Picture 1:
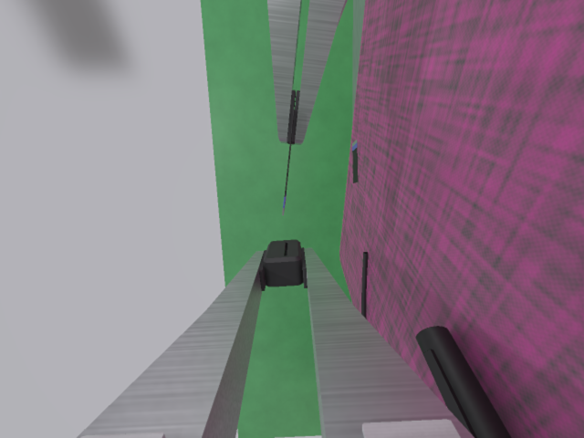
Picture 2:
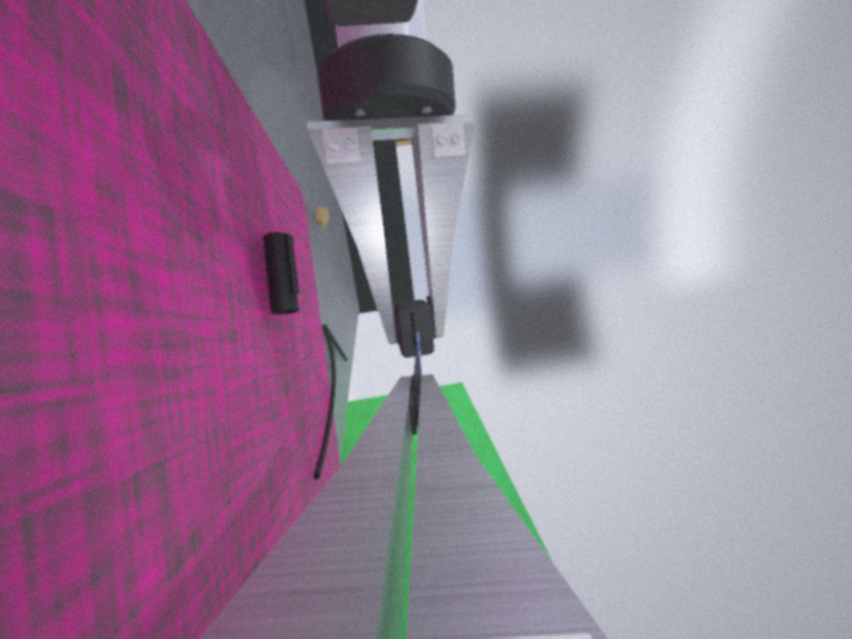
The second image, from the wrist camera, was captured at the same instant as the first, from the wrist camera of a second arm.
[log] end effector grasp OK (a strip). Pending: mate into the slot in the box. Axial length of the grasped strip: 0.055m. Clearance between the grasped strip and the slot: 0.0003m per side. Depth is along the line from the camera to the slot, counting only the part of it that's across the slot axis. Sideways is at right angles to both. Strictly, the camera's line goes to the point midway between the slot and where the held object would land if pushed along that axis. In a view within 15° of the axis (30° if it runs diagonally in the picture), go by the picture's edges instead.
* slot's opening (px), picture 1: (286, 248)
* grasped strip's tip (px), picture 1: (283, 211)
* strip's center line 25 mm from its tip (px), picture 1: (288, 168)
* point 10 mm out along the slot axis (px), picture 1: (284, 232)
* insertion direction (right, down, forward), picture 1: [0.07, 0.97, 0.23]
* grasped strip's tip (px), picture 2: (419, 351)
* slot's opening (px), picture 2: (413, 331)
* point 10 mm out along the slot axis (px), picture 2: (415, 335)
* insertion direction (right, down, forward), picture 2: [-0.17, -0.24, 0.95]
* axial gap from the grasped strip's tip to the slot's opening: 21.0 mm
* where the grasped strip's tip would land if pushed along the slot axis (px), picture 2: (414, 339)
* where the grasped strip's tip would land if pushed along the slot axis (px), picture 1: (286, 245)
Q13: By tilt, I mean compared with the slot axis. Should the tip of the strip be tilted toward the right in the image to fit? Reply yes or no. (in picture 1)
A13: yes
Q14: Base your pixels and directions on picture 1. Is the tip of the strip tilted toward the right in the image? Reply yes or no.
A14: no
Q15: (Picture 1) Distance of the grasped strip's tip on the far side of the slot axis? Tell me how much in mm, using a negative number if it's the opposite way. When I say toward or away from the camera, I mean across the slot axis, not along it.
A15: 5.4
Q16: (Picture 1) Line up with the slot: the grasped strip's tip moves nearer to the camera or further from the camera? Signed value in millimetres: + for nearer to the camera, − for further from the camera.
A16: 5.4
